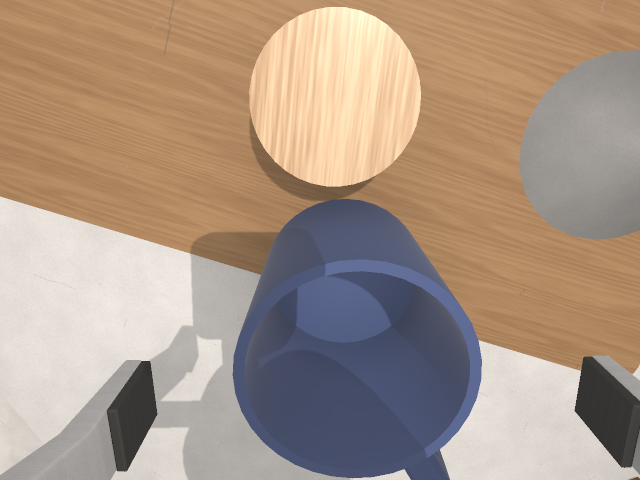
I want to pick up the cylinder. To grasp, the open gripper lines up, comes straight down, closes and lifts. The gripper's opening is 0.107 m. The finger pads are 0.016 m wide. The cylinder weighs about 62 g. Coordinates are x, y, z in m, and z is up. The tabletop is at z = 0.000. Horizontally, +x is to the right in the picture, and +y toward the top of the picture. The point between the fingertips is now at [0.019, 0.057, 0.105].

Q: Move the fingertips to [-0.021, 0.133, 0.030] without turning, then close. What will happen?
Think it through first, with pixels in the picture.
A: Open fingertips: [95, 82] and [388, 78]
Their height above the table: 0.030 m
Way in: a finger hits the cylinder at [396, 54].
Answer: A finger hits the cylinder on the way in.

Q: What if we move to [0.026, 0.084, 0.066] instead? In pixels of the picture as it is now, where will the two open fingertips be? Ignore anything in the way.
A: [210, 240] and [547, 236]

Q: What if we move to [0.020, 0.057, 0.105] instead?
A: [158, 387] and [582, 383]

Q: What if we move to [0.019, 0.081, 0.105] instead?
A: [144, 297] and [594, 292]
